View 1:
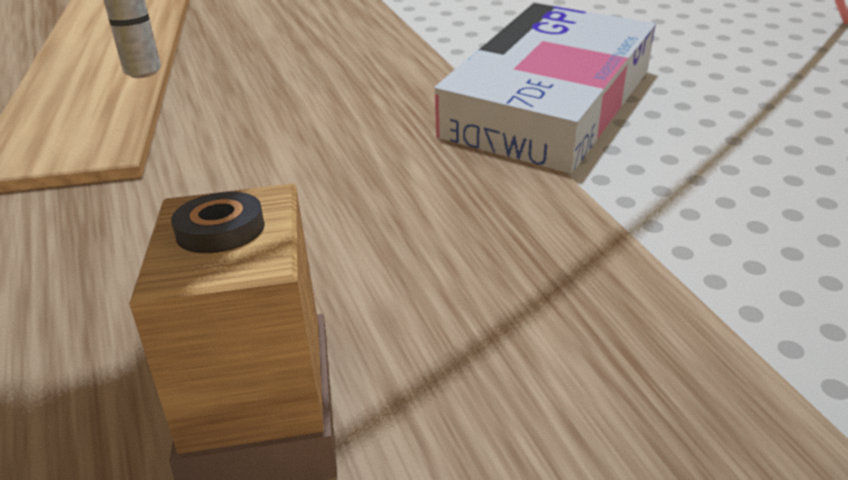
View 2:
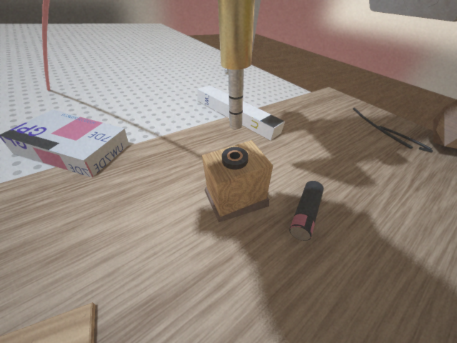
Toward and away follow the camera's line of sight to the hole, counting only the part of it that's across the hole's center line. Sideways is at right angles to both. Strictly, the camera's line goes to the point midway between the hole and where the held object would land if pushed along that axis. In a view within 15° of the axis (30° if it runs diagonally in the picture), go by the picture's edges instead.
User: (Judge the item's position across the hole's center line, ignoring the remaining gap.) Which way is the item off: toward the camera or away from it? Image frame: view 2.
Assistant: Toward the camera, 7.8 mm.
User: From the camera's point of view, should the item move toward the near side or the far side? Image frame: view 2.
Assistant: Toward the far side.
